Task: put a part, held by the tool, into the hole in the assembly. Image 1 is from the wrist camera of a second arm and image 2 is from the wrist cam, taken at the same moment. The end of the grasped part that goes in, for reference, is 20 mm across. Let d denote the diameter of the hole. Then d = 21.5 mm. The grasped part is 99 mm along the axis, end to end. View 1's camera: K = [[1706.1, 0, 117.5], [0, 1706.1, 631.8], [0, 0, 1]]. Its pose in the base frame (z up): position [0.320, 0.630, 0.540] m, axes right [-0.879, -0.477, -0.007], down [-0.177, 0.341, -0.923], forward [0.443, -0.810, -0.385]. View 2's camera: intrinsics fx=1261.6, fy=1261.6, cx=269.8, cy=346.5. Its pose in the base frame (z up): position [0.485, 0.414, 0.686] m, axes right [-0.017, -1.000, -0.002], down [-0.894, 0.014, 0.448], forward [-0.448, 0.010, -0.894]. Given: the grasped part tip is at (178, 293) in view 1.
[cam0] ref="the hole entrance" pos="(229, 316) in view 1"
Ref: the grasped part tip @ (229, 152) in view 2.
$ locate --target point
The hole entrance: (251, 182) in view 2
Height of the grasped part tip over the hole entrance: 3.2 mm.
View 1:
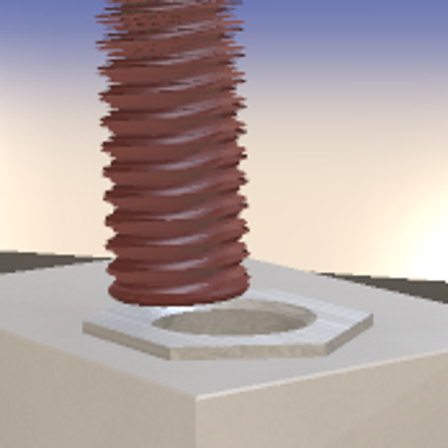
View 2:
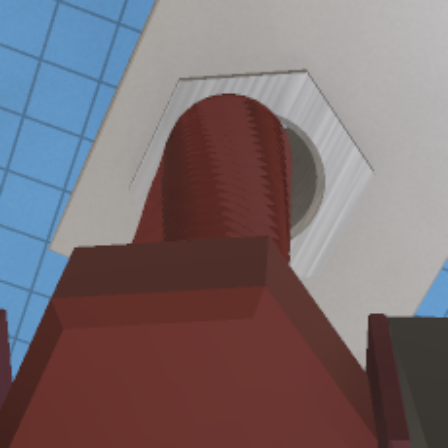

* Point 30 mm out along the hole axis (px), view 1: (233, 87)
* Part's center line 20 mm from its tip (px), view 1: (173, 141)
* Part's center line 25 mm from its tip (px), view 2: (220, 201)
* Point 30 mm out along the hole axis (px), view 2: (247, 252)
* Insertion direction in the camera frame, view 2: [0.00, -0.45, 0.89]
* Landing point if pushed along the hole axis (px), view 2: (230, 146)
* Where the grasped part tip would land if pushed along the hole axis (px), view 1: (178, 316)
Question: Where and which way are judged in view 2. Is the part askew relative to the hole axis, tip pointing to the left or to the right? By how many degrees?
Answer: 1° right
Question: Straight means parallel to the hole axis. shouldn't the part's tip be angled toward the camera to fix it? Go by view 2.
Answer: yes
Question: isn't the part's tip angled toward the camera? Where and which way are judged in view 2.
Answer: no
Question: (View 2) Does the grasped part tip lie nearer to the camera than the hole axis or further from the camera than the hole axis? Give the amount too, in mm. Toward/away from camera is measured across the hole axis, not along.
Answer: 5.7 mm nearer
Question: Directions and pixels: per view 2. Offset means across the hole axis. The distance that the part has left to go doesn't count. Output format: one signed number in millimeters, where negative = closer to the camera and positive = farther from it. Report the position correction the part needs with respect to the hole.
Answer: 5.7
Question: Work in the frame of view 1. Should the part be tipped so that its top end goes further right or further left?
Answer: right
